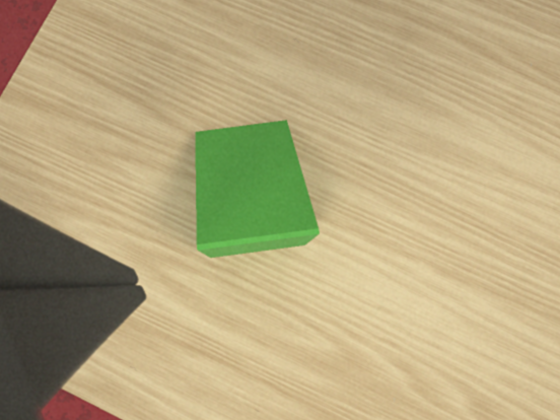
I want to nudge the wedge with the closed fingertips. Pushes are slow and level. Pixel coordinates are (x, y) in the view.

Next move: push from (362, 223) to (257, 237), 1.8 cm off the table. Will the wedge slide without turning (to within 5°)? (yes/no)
no

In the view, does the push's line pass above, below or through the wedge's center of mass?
Below it

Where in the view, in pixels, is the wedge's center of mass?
(251, 200)
